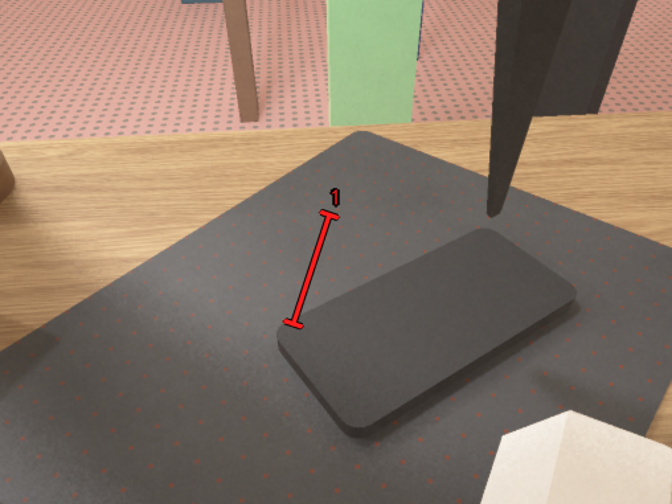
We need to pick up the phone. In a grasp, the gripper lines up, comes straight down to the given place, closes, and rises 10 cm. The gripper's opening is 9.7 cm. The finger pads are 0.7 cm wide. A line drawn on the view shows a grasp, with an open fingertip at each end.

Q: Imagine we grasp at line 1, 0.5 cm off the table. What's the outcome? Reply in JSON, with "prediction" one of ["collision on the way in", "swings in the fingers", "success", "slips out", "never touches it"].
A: {"prediction": "collision on the way in"}
